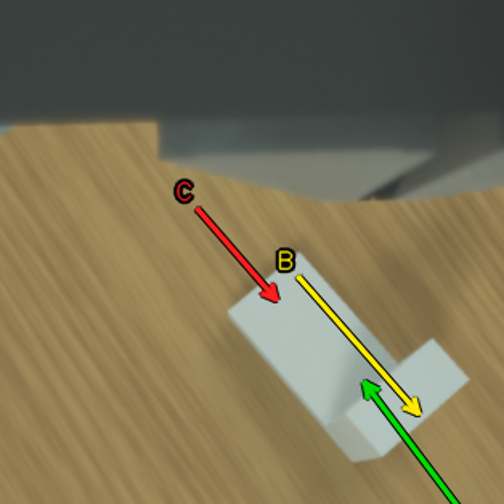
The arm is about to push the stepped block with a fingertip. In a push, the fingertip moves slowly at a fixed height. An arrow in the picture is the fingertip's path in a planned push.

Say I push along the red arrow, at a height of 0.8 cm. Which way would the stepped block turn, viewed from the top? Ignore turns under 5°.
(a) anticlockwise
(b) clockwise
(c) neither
c
